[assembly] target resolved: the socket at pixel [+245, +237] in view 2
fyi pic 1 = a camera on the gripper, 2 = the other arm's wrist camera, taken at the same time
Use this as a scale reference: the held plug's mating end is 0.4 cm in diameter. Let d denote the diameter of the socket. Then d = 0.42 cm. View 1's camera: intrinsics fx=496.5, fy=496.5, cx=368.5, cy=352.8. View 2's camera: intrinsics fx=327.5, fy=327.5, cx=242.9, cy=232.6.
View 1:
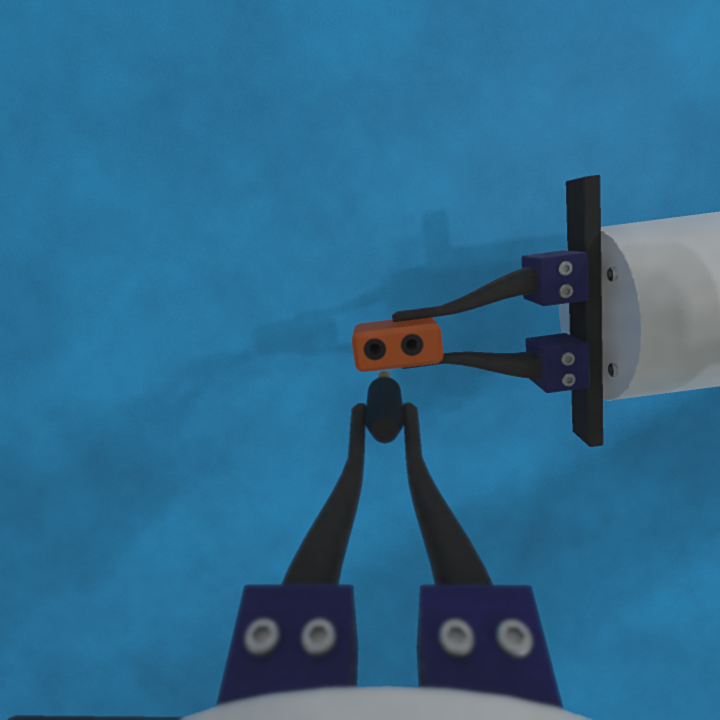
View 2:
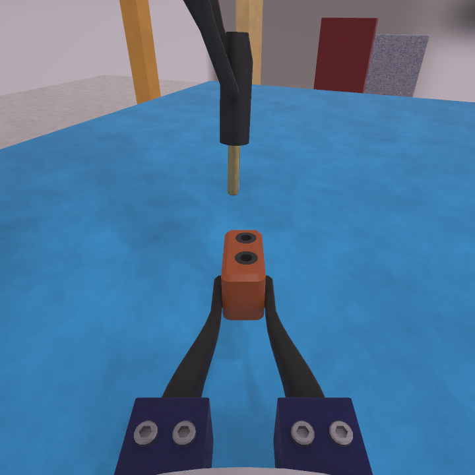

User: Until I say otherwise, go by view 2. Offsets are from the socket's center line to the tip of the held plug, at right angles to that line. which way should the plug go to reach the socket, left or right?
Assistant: right
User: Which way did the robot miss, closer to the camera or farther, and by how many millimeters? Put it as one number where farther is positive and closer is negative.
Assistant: -2.2 mm
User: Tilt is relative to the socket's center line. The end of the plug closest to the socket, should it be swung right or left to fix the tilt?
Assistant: It should be swung right.
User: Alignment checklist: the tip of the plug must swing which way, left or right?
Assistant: right
